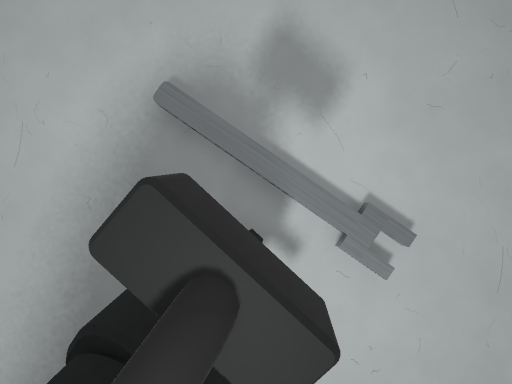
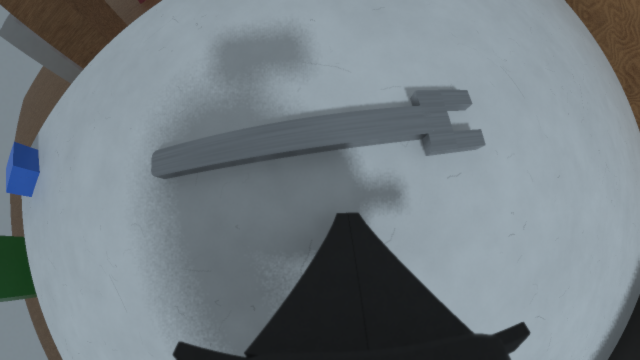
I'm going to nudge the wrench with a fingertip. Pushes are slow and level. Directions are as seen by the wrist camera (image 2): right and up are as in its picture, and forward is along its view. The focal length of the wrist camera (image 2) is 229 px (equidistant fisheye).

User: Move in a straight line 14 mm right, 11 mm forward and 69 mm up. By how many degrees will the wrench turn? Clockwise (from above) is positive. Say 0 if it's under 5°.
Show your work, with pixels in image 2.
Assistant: The push goes from (347, 222) to (367, 103).
In image 2, it goes mostly up.
The center of mass is at (329, 132).
The push's line passes right of the center of mass.
Pushing up, right of the center of mass, turns it counterclockwise.
Answer: -13
